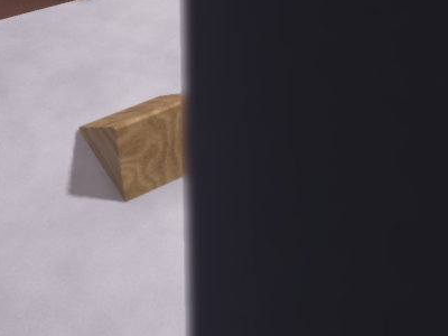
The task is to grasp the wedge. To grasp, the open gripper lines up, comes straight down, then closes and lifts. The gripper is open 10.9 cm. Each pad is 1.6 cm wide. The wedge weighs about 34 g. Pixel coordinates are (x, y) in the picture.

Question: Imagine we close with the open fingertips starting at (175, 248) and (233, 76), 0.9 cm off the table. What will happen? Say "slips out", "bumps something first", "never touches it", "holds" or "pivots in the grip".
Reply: slips out
